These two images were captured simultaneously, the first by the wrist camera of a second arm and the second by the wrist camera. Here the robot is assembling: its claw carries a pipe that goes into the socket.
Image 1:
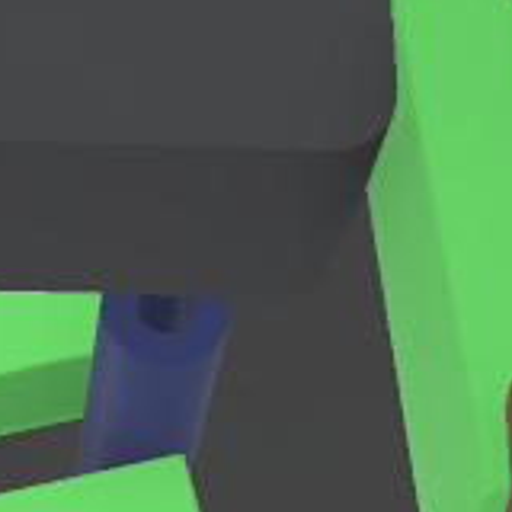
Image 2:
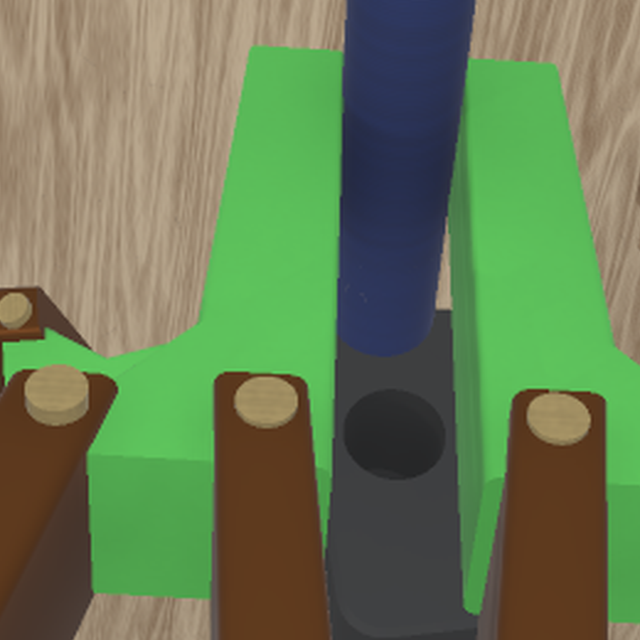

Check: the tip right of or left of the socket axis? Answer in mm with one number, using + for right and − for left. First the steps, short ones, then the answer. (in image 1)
Tip at (165,305), socket at (126,187)
Gap along the axis ≈ 17.9 mm
Pushed straight in, it lands at (186,215)
Its miss has a component of 64.0 px right
Scale that way ≈ 12.87 px/mm
Offset = 64.0 / 12.87 = 5.0 mm
Answer: 5.0
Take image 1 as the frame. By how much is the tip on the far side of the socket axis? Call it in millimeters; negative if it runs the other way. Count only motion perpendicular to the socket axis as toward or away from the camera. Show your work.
Image 1: tip at (165,305), socket at (126,187)
Image 2: tip at (381,312), socket at (394,433)
Let g be the gap along the axis, d the offset away from image 1's camera, and s the offset to the right in image 1
s ≈ 5.0 mm
In image 1 it looks 9.2 mm out along the axis: 0.44 g - 0.9 d + 0.03 s = 9.2
In image 2 it looks 12.2 mm out along the axis: 0.51 g + 0.43 d + 0.75 s = 12.2
Solving: g = 17.7 mm, d = -1.4 mm
Answer: -1.4
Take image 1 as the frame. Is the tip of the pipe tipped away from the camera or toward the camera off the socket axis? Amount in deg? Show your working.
Tip at (165,305)
30 mm back along its center line: (138,441)
If it were straight, that would be at (137,429)
The difference has a component of 11.3 px toward the camera
At about 10.01 px/mm, that's 11.3 / 10.01 = 1.1 mm
Its rear end leans asin(1.1 / 30) = 2° that way, so its tip points away from the camera
Answer: away, 2 degrees
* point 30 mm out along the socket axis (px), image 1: (101,333)
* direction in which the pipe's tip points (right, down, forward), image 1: [0.04, -0.54, -0.84]
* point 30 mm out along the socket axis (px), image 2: (423,280)
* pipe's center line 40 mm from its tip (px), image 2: (405,61)
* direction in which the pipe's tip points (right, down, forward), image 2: [-0.03, 0.62, 0.78]
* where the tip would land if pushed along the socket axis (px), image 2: (367,400)
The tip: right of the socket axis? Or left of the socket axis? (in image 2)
left
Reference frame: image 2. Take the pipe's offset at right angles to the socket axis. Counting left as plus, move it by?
-3.6 mm
